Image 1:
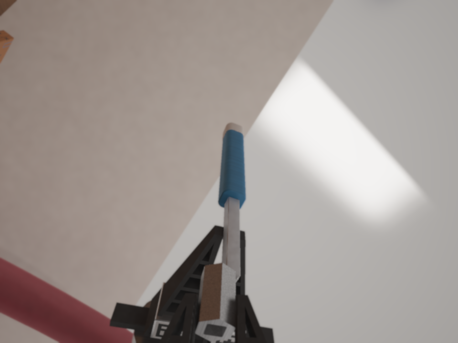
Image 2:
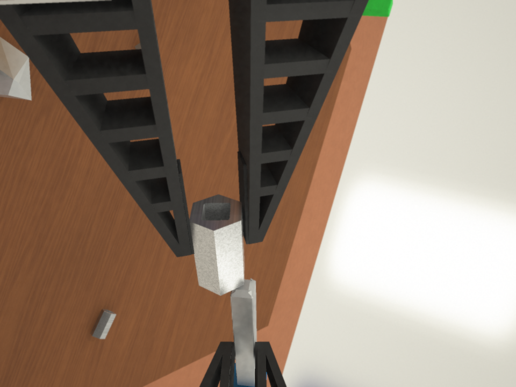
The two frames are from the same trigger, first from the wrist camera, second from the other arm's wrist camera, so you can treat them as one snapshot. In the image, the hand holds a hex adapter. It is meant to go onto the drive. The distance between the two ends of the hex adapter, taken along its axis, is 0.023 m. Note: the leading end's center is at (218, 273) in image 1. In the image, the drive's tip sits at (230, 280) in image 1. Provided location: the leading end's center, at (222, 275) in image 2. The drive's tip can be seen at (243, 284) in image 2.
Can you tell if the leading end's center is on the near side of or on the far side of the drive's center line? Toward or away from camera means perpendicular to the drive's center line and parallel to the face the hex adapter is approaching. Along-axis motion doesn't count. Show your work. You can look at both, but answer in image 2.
Image 2: leading end at (222, 275), drive at (243, 284)
Image 1: leading end at (218, 273), drive at (230, 280)
Let g be the gap along the axis, d the offset away from image 2's camera, and s the offset to the right in image 2
s ≈ -5.5 mm
In image 2 it looks 2.8 mm out along the axis: 0.64 g + 0.77 d + 0.03 s = 2.8
In image 1 it looks -2.6 mm out along the axis: 0.8 g - 0.6 d + 0.09 s = -2.6
Solving: g = 0.2 mm, d = 3.7 mm
So: Far side

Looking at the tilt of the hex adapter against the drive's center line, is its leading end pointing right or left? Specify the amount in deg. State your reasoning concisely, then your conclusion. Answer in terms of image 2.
Leading end at (222, 275)
20 mm back along its center line: (217, 221)
If it were straight, that would be at (217, 221)
The difference has a component of 0.0 px right
At about 4.06 px/mm, that's 0.0 / 4.06 = 0.0 mm
Its rear end leans asin(0.0 / 20) = 0° that way
So: 0°

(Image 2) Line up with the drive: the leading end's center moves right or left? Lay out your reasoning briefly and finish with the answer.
Leading end at (222, 275), drive at (243, 284)
Gap along the axis ≈ 0.2 mm
Pushed straight on, it lands at (222, 276)
Its miss has a component of 19.9 px left
Scale that way ≈ 3.62 px/mm
Offset = 19.9 / 3.62 = 5.5 mm
So: Right

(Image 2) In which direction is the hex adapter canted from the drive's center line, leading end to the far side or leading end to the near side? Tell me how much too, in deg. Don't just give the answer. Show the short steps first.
If it were straight, the hex adapter would be seen about 42° from end-on
It's seen about 42° from end-on
Its rear end leans 42 - 42 = 0°
So: 0°

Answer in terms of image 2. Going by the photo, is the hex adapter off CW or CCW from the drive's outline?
It's off 8° CCW.
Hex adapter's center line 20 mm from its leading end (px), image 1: (215, 321)
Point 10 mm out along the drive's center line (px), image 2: (241, 259)
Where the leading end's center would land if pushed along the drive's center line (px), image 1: (218, 273)
